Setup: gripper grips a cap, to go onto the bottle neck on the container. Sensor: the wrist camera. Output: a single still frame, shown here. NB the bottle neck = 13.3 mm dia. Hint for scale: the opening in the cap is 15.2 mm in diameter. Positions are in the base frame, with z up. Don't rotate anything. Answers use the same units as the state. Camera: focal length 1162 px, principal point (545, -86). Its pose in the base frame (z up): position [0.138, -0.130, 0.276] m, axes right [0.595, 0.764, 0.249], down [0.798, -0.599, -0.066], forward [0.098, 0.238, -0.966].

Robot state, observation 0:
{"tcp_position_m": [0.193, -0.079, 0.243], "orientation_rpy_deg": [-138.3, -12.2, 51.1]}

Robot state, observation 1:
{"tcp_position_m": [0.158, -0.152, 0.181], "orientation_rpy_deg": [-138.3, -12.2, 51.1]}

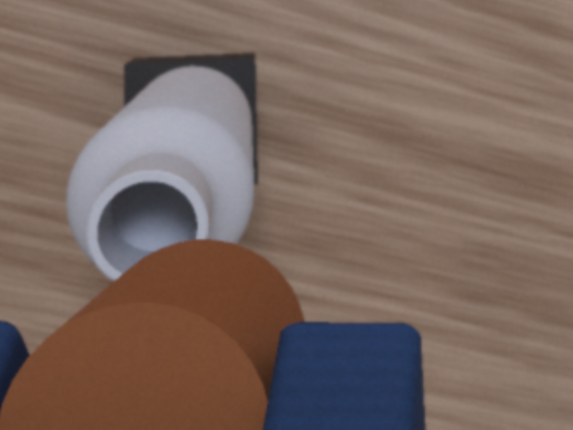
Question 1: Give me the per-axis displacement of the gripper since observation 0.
[-0.035, -0.073, -0.062]
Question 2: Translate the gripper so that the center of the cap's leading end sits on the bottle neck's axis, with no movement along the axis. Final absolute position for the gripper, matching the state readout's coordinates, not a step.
[0.151, -0.155, 0.181]
